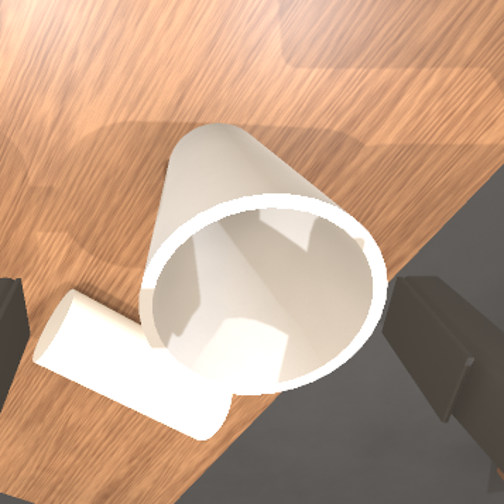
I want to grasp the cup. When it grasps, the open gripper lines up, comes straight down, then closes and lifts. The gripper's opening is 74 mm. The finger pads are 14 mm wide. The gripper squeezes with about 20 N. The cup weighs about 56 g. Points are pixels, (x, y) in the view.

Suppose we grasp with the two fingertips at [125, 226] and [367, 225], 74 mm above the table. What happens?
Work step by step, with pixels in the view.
Way in: clear.
The fingers overlap it by 26 mm from their tips.
Width at the pads: 61 mm
Once gripped, the pads press on it about 10° from head-on.
Weight: about 56 g
Center of mass: [231, 217], 10 mm horizontally from the middle of where it's gripped
The pads can hold that.
Answer: It's held firmly, and lifts cleanly.
